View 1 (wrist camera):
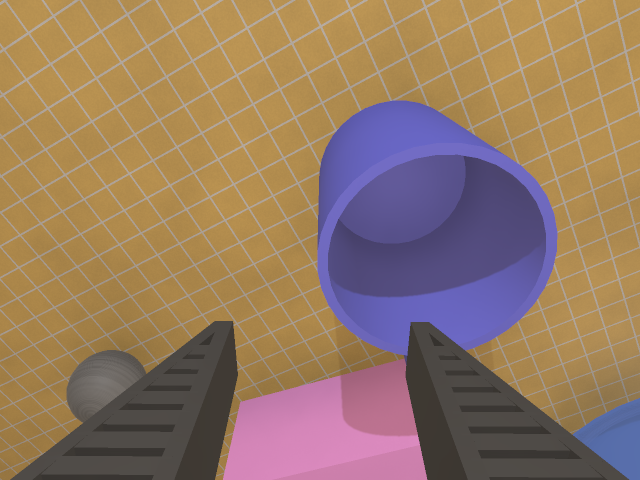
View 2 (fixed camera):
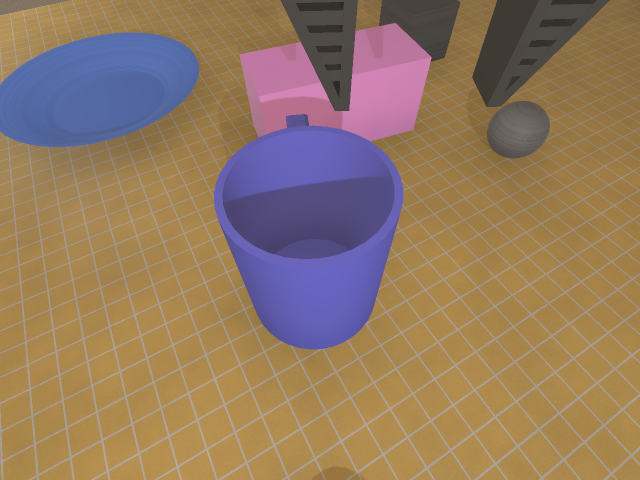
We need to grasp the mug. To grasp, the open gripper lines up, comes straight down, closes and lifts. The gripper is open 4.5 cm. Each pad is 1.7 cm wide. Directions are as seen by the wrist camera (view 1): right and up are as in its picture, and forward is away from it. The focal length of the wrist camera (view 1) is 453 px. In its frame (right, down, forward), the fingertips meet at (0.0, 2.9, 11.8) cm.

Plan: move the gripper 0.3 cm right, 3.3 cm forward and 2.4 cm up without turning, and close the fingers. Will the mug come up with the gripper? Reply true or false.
true

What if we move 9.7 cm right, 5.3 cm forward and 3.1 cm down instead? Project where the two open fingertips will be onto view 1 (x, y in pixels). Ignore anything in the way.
(517, 397) and (636, 398)

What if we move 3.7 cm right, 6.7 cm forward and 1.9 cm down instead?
(357, 356) and (467, 356)

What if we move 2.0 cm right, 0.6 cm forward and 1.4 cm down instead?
(313, 394) and (478, 395)

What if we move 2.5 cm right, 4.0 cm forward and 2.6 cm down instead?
(329, 396) and (458, 396)

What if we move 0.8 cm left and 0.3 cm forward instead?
(206, 346) and (374, 346)

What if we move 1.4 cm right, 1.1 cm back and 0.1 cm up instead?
(285, 356) and (475, 357)

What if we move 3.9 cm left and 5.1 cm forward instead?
(156, 316) and (277, 316)

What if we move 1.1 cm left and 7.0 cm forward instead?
(240, 308) and (348, 308)
